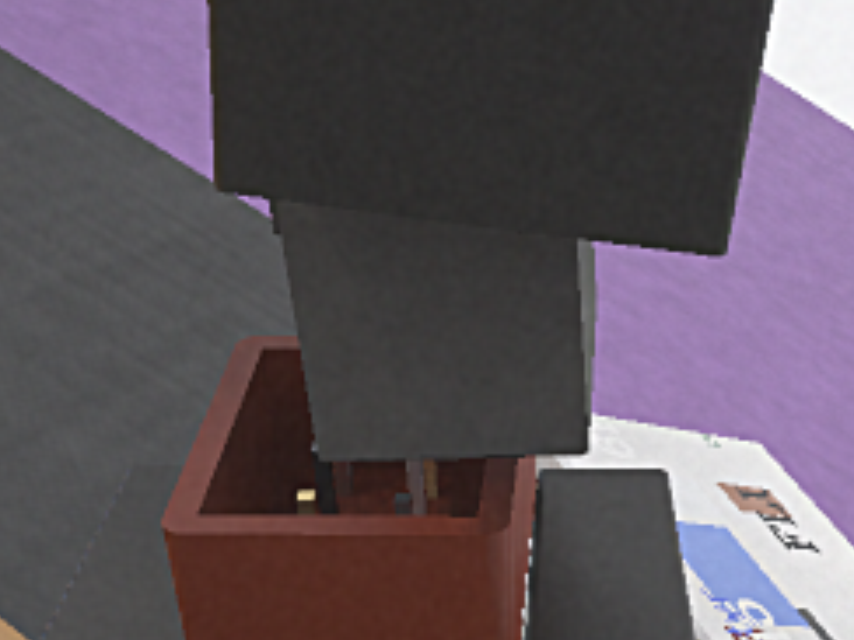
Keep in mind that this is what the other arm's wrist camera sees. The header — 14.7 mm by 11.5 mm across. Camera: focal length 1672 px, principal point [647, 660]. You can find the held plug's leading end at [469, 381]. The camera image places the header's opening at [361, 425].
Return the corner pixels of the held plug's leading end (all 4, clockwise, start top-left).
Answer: [366, 314], [597, 308], [589, 459], [319, 466]
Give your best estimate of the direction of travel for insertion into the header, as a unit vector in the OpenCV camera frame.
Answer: [-0.01, 0.79, 0.61]
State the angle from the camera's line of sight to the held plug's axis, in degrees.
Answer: 63
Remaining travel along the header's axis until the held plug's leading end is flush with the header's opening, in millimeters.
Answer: 2.1 mm
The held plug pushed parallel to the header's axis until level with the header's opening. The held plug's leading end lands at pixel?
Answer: [471, 424]
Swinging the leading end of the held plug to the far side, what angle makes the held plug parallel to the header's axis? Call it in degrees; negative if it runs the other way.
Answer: +1
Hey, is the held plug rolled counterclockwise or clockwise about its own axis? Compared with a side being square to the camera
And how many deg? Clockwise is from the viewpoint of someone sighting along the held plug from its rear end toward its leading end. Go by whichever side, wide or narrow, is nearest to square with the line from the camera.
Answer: 7° clockwise
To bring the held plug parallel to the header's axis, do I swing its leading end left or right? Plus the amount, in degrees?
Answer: 2° left
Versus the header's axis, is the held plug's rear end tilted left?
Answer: yes
